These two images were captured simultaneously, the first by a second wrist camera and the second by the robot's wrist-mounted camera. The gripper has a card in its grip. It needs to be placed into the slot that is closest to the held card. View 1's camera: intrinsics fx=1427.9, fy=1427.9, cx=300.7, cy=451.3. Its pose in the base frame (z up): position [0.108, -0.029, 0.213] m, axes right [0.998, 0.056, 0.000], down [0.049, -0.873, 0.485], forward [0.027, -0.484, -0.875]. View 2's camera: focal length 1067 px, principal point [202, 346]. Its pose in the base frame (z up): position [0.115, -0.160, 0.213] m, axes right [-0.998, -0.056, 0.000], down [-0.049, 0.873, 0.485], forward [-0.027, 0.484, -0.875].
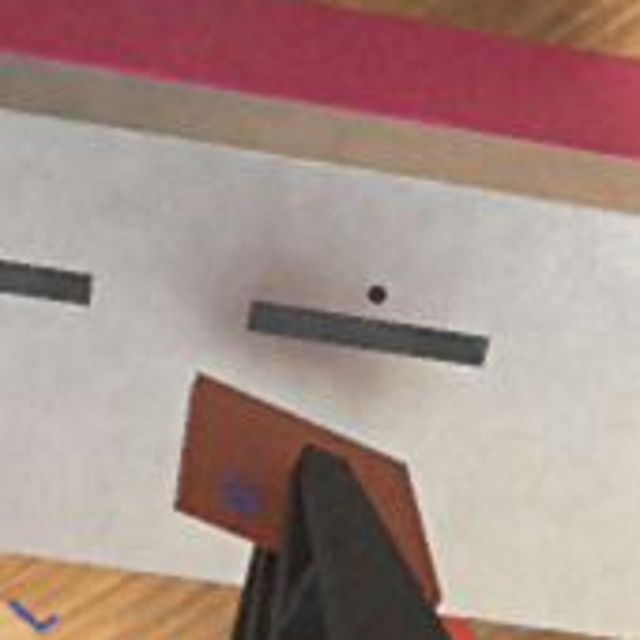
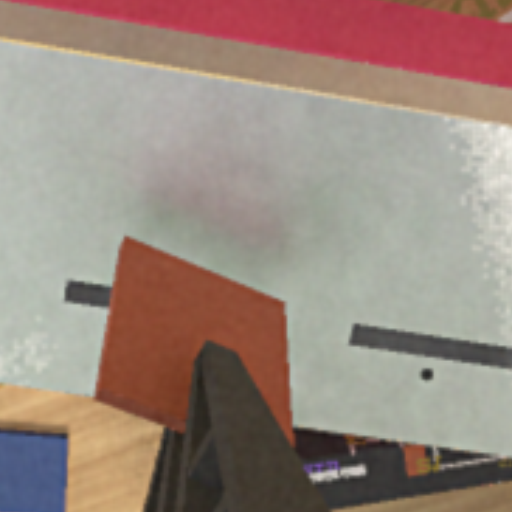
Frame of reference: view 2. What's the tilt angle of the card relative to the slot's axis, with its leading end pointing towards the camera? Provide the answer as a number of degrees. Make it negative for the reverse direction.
8.3
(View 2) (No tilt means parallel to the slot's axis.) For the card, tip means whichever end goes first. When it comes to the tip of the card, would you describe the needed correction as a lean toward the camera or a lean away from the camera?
Away
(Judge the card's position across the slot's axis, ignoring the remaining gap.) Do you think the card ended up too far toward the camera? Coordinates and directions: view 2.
Yes
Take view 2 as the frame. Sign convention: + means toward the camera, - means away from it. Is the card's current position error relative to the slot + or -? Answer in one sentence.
The error is +.
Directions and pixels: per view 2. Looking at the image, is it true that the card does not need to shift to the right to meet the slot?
Yes
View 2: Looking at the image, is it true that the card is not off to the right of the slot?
No
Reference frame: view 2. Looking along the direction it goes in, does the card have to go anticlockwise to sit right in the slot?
Yes
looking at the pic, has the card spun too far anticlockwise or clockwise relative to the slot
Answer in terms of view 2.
clockwise
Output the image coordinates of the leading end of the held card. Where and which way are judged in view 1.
[299, 425]
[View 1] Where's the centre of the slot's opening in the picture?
[368, 334]
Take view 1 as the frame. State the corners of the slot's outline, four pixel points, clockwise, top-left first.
[251, 299], [490, 337], [483, 368], [246, 331]
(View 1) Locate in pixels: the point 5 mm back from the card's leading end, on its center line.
[301, 442]
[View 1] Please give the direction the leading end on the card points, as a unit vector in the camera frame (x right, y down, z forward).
[-0.03, -0.35, 0.93]
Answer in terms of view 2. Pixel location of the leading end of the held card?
[203, 274]
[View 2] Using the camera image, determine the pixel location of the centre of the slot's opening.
[153, 304]
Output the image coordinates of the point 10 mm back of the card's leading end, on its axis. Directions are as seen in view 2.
[201, 317]
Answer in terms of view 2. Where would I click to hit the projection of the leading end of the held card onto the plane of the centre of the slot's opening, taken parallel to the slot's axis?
[203, 255]
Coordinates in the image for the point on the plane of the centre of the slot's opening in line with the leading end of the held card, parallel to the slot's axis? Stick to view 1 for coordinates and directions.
[299, 399]
